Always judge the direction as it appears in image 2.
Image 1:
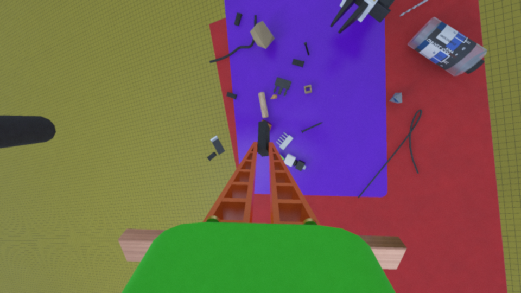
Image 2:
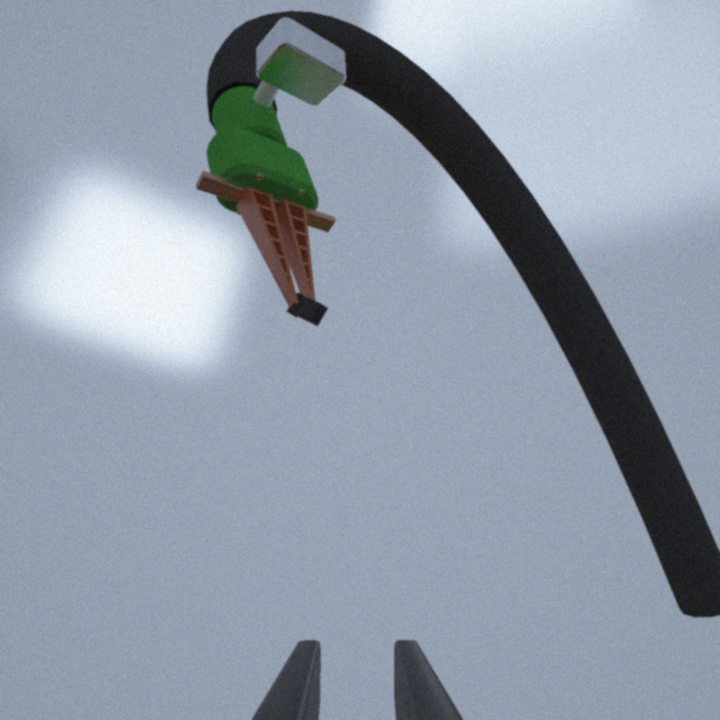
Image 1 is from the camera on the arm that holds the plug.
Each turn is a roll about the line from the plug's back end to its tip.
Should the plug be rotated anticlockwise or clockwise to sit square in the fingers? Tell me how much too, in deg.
18° anticlockwise
